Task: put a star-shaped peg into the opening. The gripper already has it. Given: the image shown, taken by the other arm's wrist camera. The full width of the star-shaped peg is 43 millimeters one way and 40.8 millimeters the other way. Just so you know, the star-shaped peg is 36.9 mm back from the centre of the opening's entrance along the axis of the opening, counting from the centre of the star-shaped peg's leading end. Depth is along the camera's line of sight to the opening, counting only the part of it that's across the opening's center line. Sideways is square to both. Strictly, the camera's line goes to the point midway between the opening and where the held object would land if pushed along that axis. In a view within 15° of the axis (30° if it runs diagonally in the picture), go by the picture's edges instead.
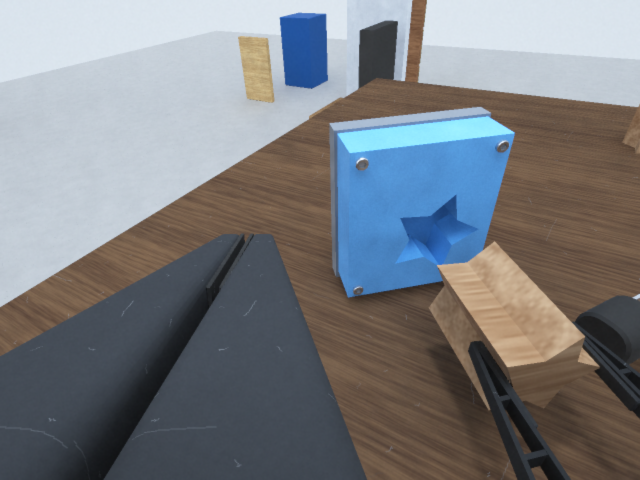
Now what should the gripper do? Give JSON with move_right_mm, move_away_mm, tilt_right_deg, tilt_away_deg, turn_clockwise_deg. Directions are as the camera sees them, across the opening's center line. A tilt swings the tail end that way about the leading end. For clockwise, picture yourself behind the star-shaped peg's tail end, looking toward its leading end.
{"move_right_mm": -0.5, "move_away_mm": 0.4, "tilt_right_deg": 0, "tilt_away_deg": 0, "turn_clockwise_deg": 0}
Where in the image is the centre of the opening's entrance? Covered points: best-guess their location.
[434, 236]
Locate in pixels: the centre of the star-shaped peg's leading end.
[469, 280]
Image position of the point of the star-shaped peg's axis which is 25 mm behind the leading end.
[500, 321]
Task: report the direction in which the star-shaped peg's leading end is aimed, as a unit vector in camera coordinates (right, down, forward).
[-0.20, -0.58, 0.79]
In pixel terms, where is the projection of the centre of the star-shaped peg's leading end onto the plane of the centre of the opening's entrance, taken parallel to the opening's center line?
[434, 234]
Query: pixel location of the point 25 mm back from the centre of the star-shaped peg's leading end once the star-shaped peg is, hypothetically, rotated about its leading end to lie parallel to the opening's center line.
[500, 321]
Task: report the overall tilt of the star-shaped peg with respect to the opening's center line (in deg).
0
